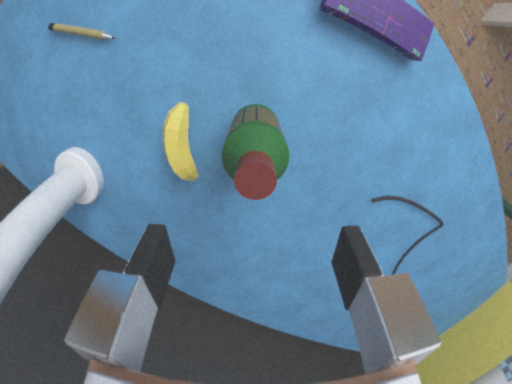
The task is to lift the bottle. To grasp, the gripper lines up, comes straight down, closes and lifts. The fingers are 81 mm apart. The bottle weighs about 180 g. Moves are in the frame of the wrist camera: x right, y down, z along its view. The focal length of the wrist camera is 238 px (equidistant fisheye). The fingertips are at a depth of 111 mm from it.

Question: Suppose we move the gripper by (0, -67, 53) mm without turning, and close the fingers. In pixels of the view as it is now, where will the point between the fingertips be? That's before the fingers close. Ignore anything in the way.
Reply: (254, 133)

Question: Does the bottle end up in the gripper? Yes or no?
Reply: No
